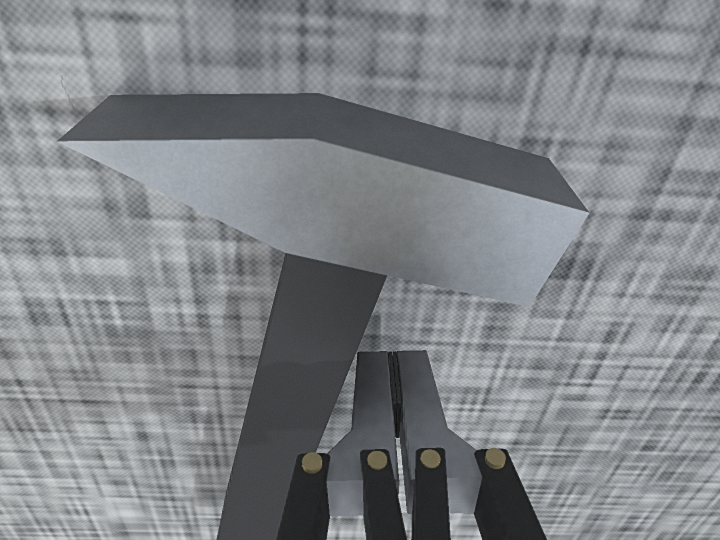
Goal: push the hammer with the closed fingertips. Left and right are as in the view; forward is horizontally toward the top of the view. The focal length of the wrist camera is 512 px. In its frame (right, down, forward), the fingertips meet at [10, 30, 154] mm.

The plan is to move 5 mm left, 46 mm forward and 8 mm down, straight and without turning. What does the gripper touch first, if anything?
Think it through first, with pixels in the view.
Path of the gripper's tip: [391, 369] to [376, 225]
Height above the table: 18 mm to 10 mm
After 3 mm, a finger hits the hammer at [355, 352].
Answer: The hammer

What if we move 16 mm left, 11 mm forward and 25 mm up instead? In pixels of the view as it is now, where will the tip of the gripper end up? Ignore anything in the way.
[338, 414]
